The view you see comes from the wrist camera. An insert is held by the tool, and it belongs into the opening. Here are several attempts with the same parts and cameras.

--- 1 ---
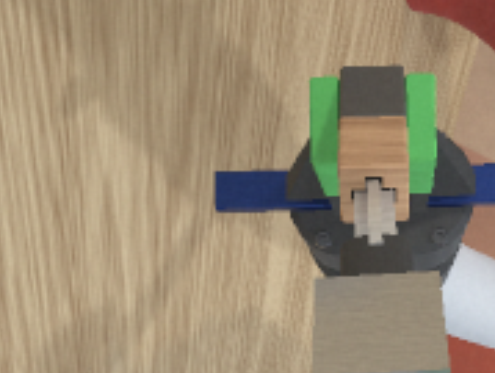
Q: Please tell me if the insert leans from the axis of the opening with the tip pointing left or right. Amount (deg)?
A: Left, 1°

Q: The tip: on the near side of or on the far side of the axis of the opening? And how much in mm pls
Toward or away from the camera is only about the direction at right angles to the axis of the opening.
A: Near side, 0.2 mm
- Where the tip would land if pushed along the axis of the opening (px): [374, 194]

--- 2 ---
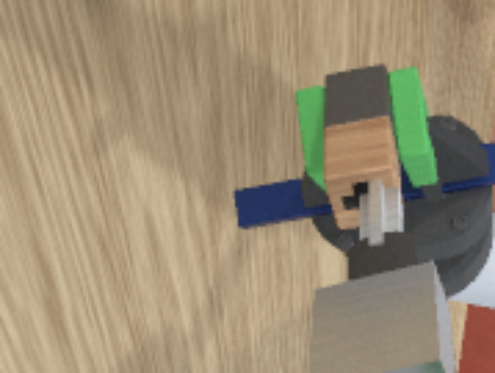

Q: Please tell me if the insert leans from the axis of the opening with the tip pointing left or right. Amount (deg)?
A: Right, 1°

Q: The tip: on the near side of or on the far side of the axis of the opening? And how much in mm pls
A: Near side, 1.8 mm
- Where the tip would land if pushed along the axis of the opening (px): [380, 192]

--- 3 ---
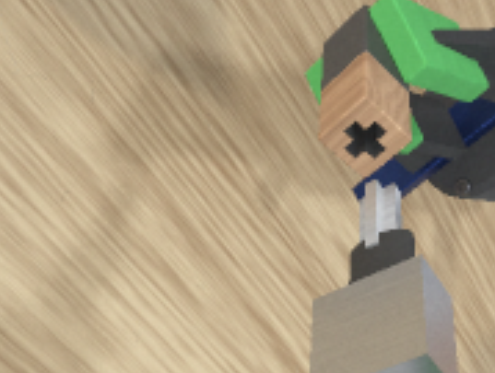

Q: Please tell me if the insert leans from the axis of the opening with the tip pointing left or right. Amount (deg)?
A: 0°

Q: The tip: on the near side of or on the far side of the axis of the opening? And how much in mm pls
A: Far side, 5.1 mm
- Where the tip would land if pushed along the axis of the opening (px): [379, 162]

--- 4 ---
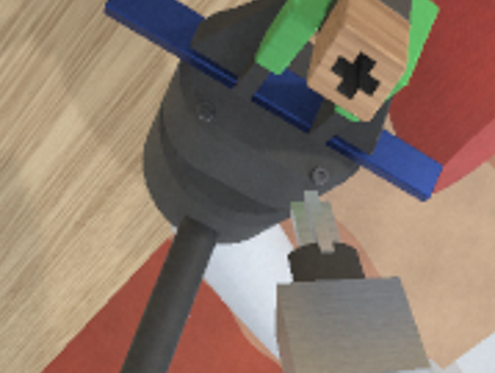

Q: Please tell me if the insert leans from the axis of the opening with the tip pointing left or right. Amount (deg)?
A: Left, 16°

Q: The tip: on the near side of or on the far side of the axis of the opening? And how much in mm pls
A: Far side, 23.9 mm
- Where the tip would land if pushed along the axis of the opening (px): [314, 182]

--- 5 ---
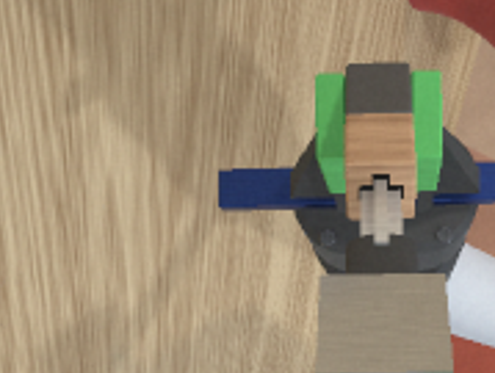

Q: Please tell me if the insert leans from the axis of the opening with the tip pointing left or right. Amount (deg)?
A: 0°

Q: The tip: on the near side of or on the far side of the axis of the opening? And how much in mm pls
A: Far side, 0.5 mm
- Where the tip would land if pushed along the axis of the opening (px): [380, 194]

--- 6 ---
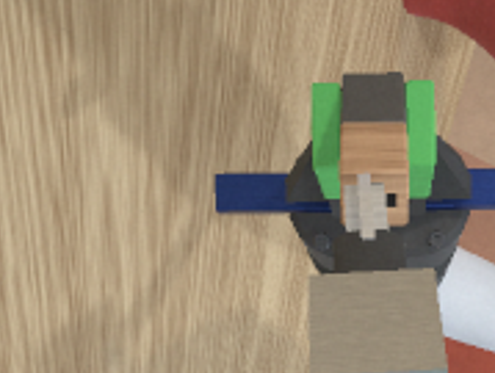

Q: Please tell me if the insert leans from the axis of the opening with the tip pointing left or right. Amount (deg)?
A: Left, 3°

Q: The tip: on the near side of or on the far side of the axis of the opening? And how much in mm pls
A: Near side, 4.6 mm
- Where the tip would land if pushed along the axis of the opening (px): [364, 181]

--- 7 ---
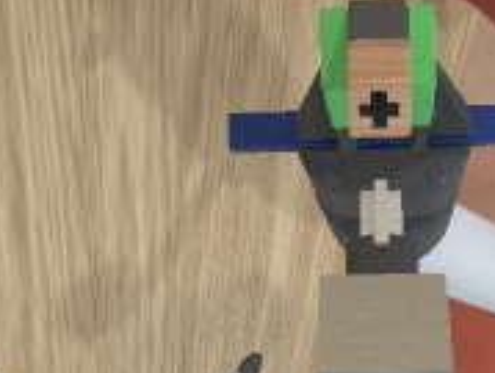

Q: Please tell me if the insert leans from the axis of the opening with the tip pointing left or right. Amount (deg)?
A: 0°

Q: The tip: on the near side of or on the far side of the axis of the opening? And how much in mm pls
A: 0.0 mm
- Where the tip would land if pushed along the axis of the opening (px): [379, 110]

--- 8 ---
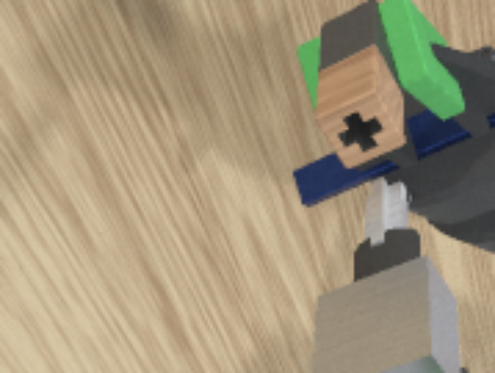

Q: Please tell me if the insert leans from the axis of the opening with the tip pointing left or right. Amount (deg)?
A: Right, 1°

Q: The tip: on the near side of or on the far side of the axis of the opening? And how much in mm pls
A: Far side, 5.1 mm
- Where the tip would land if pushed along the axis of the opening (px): [385, 154]
